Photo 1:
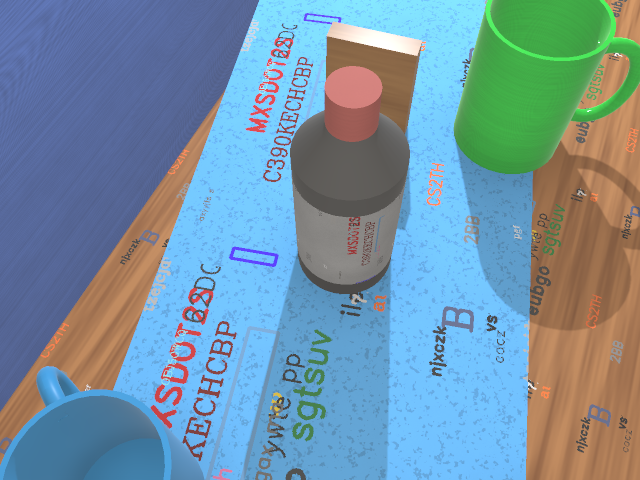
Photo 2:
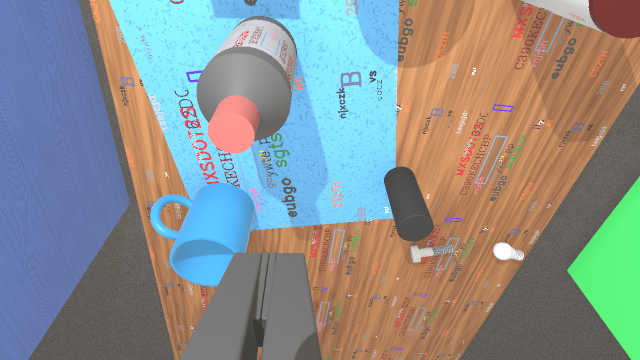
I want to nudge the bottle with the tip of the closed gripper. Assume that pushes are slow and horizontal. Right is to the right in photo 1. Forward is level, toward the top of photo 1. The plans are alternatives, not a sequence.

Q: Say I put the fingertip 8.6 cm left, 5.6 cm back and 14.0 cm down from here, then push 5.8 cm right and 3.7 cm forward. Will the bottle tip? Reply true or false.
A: true

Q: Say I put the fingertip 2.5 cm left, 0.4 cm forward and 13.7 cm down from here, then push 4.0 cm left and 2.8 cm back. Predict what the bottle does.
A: It starts to tip over.
